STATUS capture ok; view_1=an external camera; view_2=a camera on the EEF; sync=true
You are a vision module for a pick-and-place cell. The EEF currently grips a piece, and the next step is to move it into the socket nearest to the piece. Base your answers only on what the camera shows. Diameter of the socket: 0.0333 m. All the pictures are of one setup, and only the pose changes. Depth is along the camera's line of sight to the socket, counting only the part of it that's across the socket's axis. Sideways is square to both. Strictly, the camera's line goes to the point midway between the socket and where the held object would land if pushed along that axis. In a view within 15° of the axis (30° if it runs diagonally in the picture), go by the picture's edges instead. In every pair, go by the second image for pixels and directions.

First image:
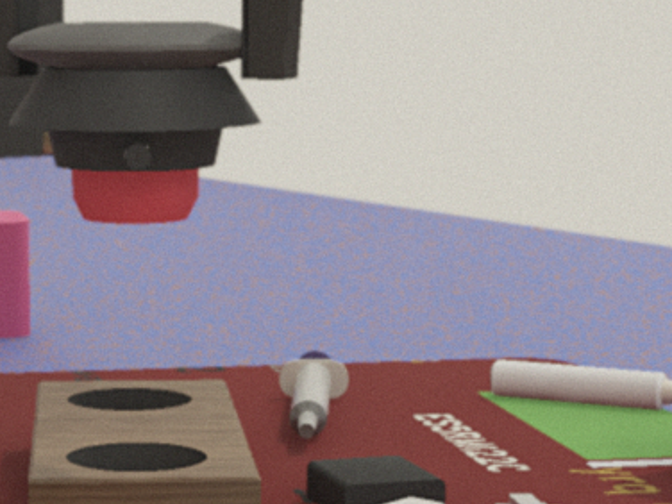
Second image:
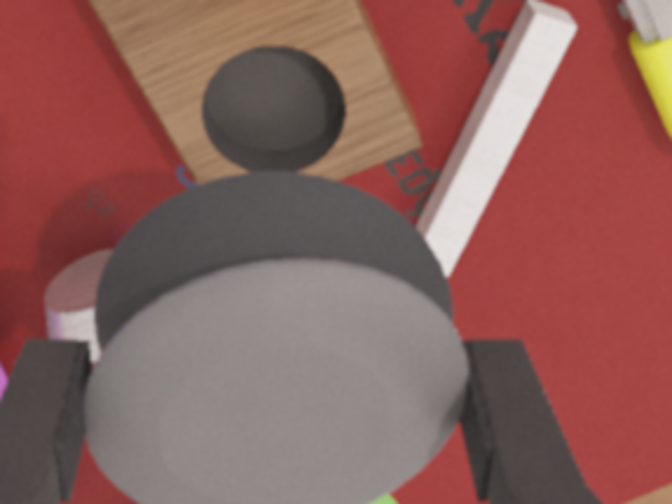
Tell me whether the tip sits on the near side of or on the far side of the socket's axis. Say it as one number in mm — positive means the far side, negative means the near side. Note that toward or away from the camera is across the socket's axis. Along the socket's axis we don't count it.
0.0

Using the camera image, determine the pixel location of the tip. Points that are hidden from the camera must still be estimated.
(273,250)

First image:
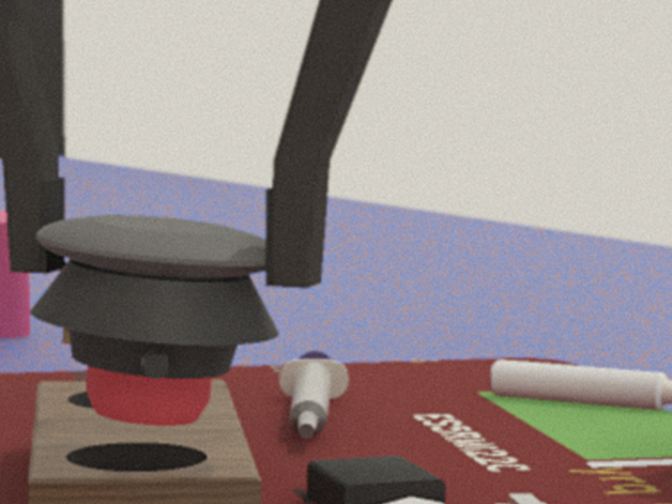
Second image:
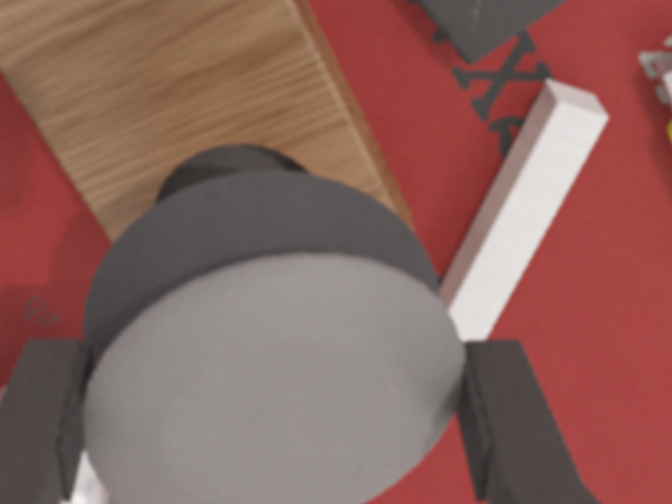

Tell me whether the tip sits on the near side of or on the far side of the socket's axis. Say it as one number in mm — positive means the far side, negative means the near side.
+0.6

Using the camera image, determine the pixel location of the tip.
(254,255)

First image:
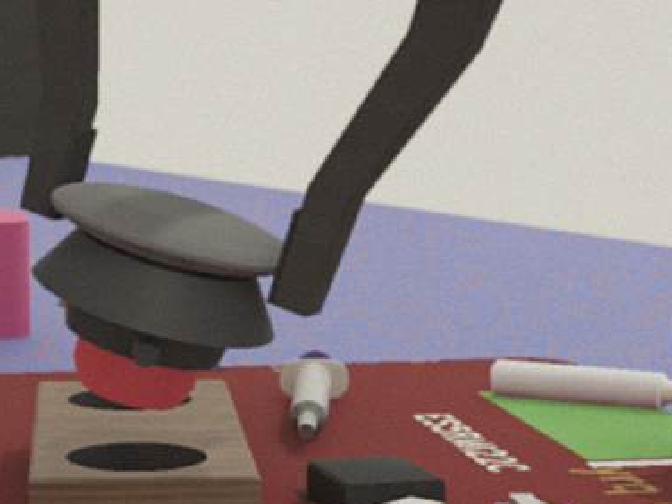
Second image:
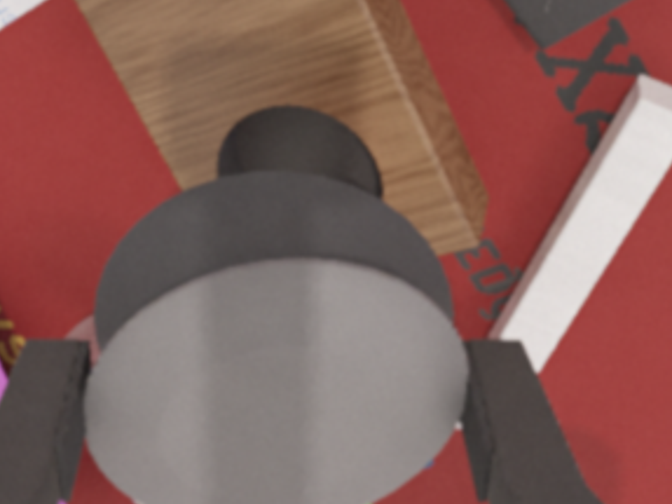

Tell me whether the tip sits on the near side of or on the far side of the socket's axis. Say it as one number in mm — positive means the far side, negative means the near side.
+4.1

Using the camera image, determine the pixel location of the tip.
(273,250)
